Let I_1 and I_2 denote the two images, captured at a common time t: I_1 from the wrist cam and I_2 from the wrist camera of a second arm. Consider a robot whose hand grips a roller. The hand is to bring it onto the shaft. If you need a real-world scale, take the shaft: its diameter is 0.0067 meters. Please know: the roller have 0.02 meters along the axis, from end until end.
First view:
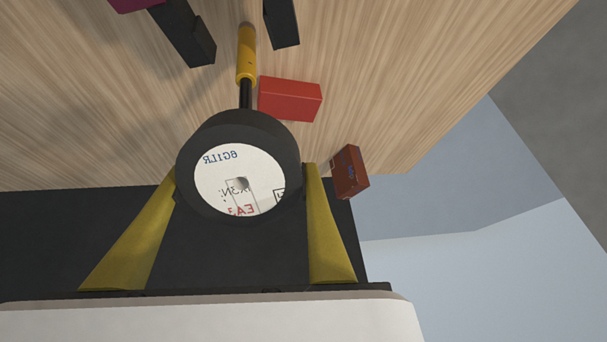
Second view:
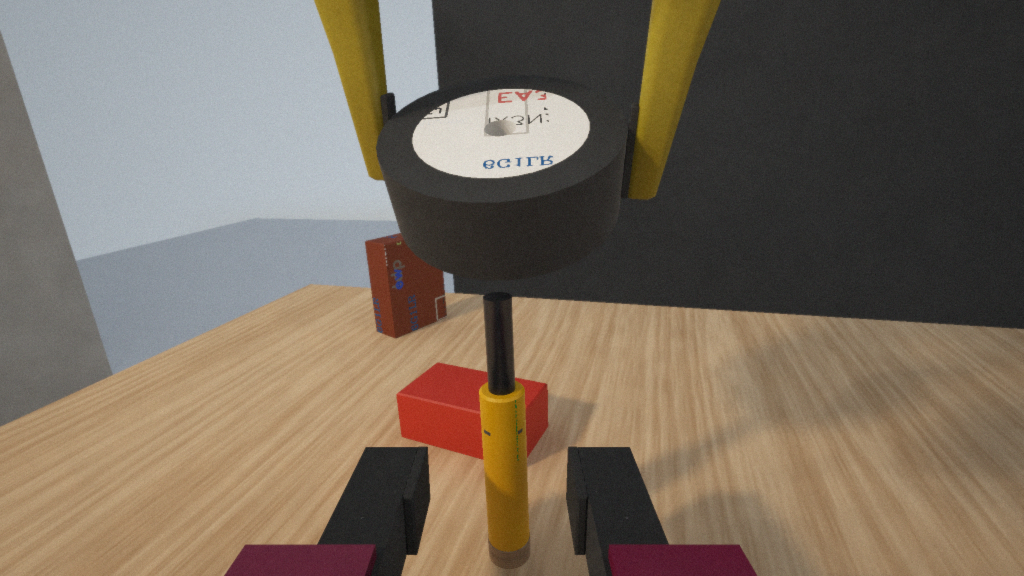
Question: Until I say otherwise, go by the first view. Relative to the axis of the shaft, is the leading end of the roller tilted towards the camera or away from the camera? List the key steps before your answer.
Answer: If it were straight, the roller would be seen about 57° from end-on
It's seen about 31° from end-on
Its rear end leans 57 - 31 = 26° towards the camera, so its leading end points away from the camera
Answer: away
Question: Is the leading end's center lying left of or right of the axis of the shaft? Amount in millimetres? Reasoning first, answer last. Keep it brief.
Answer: Leading end at (247, 160), shaft at (245, 114)
Gap along the axis ≈ 19.1 mm
Pushed straight on, it lands at (248, 130)
Its miss has a component of 3.2 px right
Scale that way ≈ 1.99 px/mm
Offset = 3.2 / 1.99 = 1.6 mm
Answer: 1.6 mm right
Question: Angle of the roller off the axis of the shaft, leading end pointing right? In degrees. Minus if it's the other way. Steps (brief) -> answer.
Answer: Leading end at (247, 160)
20 mm back along its center line: (240, 183)
If it were straight, that would be at (247, 196)
The difference has a component of 6.6 px left
At about 2.34 px/mm, that's 6.6 / 2.34 = 2.8 mm
Its rear end leans asin(2.8 / 20) = 8° that way, so its leading end points right
Answer: 8
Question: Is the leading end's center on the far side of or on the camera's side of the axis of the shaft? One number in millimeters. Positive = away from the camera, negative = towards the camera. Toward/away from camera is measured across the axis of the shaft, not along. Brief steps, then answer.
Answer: The first view: leading end at (247, 160), shaft at (245, 114)
The second view: leading end at (508, 205), shaft at (497, 296)
Let g be the gap along the axis, d the offset away from the first view's camera, and s the offset to the right in the first view
s ≈ 1.6 mm
In the first view it looks 22.0 mm out along the axis: 0.72 g + 0.7 d - 0.01 s = 22.0
In the second view it looks 21.8 mm out along the axis: 0.94 g + 0.3 d + 0.14 s = 21.8
Solving: g = 19.2 mm, d = 11.7 mm
Answer: 11.7
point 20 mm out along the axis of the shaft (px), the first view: (244, 147)
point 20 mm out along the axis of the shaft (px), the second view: (493, 210)
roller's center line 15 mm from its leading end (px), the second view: (502, 149)
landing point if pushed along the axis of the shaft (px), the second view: (511, 281)
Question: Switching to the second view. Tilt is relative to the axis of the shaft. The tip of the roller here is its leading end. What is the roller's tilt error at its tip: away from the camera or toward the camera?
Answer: The tip is off by 28° away from the camera.
